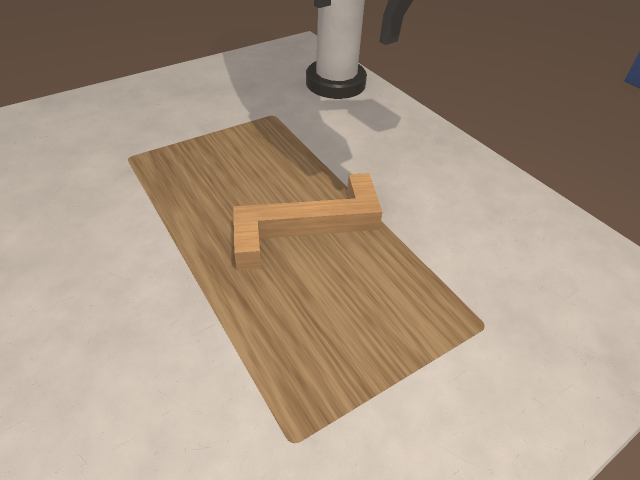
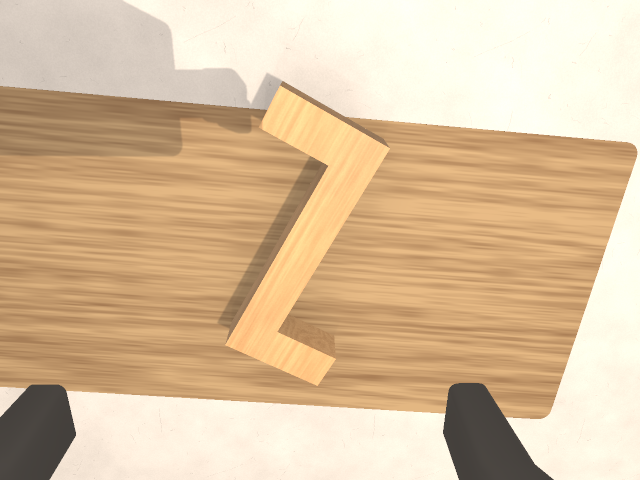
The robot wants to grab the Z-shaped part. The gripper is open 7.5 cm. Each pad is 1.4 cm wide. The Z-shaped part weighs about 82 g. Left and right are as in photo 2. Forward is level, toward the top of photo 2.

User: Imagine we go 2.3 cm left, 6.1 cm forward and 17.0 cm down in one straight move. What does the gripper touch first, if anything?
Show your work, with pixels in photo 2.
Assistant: Path of the gripper's tip: (259, 412) to (239, 54)
Height above the table: 20.0 cm to 3.0 cm
Nothing is in the way.
Answer: Nothing
